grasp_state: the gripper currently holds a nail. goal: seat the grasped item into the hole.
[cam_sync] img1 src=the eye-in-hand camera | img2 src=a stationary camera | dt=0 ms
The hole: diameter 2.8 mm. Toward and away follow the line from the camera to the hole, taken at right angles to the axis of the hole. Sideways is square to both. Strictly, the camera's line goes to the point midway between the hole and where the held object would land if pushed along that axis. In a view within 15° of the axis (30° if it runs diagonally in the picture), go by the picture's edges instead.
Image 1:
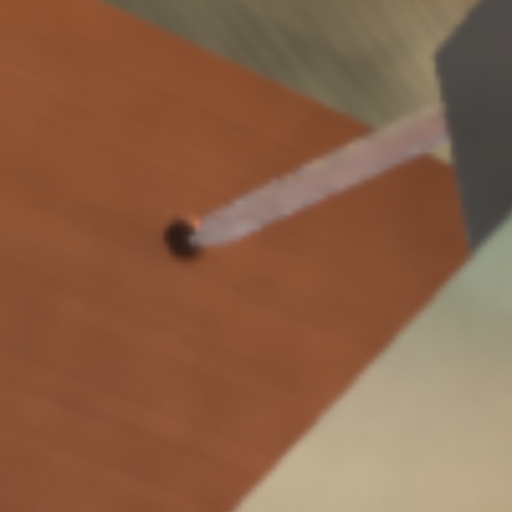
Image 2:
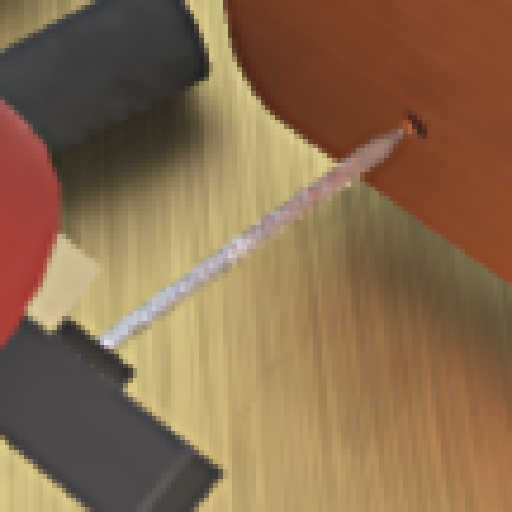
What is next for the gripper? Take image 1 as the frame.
It's lined up and straight, so guide it straight in.
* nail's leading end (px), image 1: (192, 240)
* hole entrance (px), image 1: (185, 238)
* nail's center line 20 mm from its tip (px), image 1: (332, 173)
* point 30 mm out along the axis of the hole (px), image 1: (407, 131)
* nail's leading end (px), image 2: (404, 130)
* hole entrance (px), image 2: (414, 126)
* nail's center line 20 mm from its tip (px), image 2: (257, 236)
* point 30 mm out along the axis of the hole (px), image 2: (191, 287)
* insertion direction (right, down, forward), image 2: [0.69, -0.49, 0.54]
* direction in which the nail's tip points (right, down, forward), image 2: [0.69, -0.49, 0.54]
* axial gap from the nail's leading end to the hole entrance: 1.4 mm
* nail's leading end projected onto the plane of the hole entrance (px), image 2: (414, 123)
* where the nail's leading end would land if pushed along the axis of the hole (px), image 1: (183, 244)
